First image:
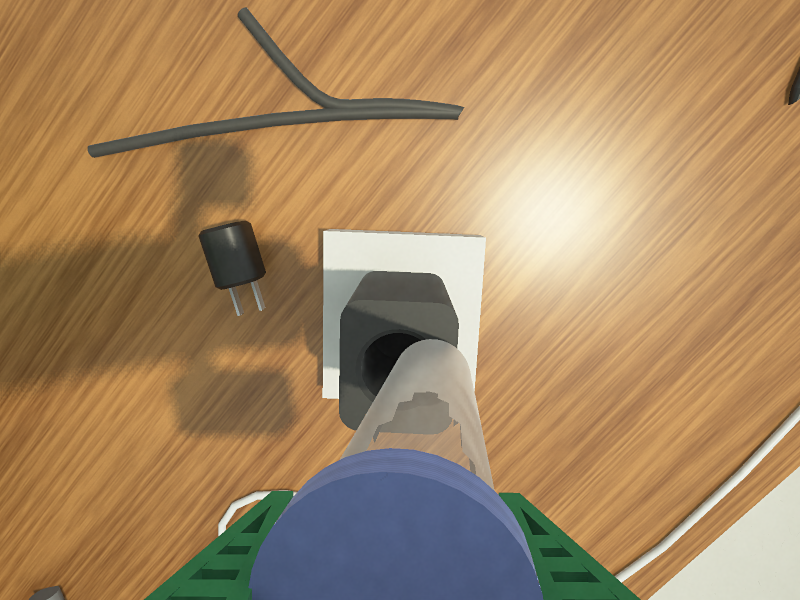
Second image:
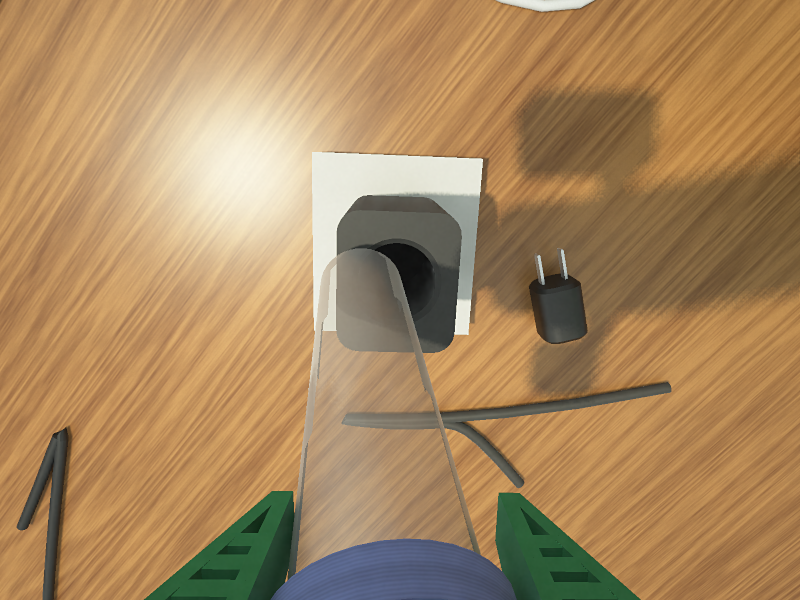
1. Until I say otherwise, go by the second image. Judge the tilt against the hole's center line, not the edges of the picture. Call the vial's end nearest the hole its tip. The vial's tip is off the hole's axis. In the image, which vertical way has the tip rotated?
Up

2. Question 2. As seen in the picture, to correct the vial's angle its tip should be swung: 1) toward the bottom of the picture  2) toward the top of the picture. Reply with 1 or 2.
1

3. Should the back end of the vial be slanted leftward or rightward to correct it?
It should be slanted leftward.

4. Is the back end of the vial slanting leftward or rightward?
It slants rightward.

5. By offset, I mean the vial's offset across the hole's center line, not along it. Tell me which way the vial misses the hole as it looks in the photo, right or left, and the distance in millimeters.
Left, 12.9 millimeters

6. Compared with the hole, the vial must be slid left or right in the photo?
Right
